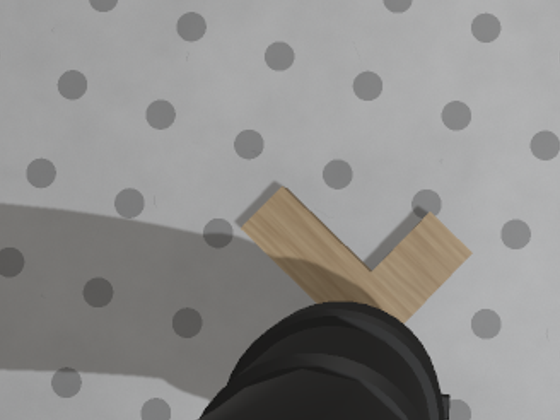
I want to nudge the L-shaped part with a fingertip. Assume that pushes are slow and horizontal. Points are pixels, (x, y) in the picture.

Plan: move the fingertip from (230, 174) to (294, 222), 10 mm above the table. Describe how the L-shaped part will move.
It slides along with almost no turn.
